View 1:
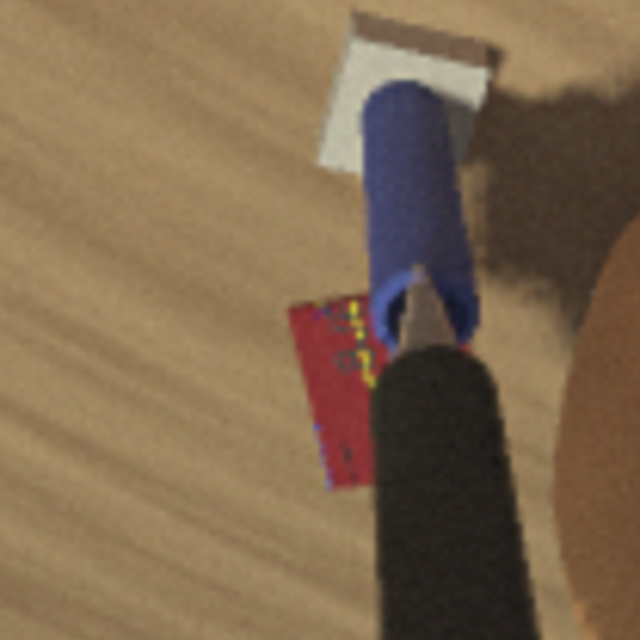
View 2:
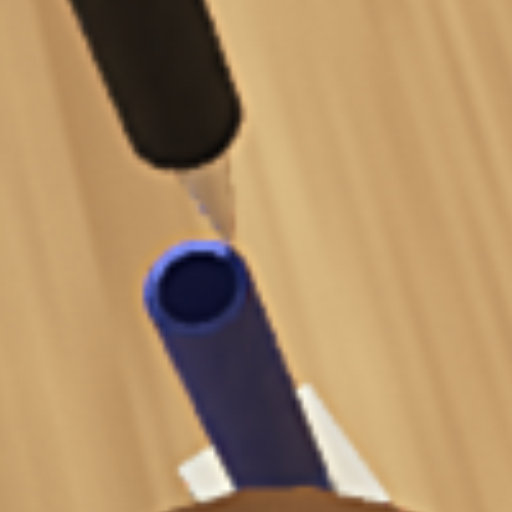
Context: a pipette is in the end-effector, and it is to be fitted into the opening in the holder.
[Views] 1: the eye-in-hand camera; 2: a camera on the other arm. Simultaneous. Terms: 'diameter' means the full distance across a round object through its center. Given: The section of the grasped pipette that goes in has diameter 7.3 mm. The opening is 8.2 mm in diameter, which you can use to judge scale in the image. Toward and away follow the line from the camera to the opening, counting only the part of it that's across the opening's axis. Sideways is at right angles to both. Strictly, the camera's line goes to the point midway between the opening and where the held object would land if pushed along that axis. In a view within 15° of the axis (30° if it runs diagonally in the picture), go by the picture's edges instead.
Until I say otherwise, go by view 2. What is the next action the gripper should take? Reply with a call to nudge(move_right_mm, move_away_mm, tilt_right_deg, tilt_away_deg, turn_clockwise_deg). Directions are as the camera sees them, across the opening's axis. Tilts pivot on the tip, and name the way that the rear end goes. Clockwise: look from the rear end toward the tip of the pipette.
nudge(-4.8, -3.2, 0, 0, 0)
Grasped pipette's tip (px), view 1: (419, 272)
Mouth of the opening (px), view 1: (426, 317)
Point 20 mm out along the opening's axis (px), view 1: (439, 430)
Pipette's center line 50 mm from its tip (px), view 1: (456, 611)
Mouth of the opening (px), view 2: (197, 286)
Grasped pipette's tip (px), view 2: (229, 235)
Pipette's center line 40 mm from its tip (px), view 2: (144, 17)
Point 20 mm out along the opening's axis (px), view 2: (154, 188)
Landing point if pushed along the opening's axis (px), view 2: (231, 241)
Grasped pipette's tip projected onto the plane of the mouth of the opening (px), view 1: (418, 266)

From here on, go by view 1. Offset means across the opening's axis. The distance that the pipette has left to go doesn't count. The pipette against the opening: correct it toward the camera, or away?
away
